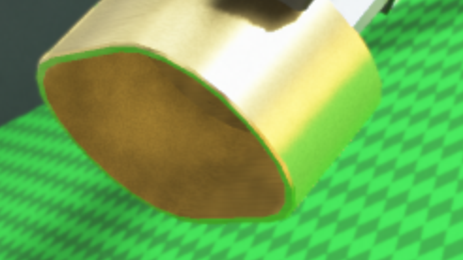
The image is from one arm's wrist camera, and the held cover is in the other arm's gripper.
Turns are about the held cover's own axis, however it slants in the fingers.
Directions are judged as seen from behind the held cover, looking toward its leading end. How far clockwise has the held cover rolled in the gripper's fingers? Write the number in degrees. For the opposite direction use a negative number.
-32
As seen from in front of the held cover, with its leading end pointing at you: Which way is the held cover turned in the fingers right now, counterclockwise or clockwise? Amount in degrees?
32° clockwise
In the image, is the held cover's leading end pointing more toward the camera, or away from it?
Toward
